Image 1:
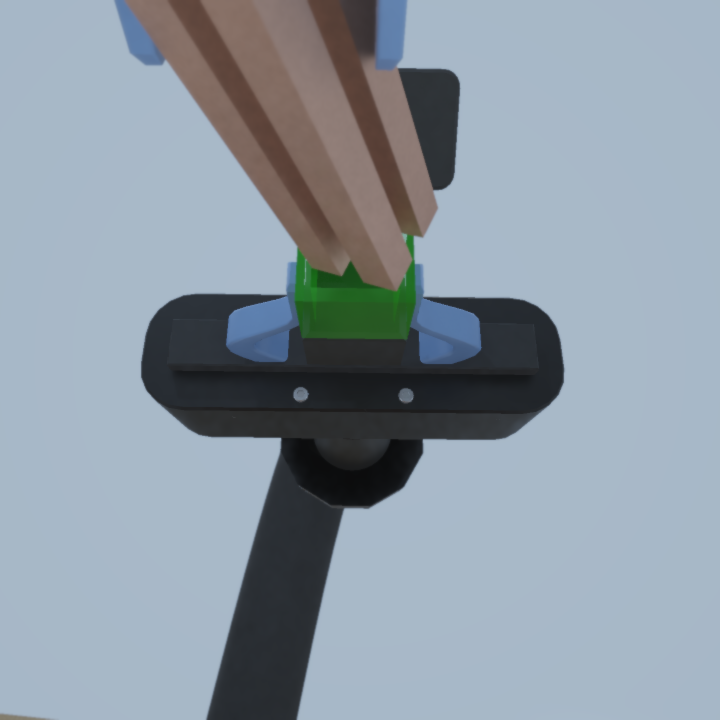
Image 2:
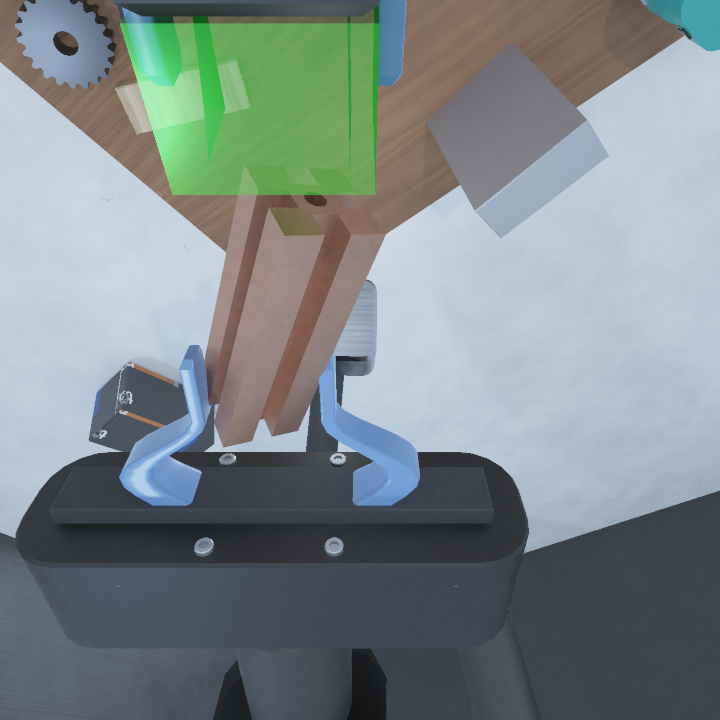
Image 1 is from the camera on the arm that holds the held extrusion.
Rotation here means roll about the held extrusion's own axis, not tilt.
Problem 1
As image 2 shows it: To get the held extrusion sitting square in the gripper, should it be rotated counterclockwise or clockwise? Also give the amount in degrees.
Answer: 27° clockwise
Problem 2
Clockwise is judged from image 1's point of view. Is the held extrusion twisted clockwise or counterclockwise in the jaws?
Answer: Clockwise
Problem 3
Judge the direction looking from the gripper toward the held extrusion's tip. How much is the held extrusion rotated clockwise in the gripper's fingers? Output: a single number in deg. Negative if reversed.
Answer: 27
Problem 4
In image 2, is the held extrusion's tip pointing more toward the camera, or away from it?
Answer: Toward
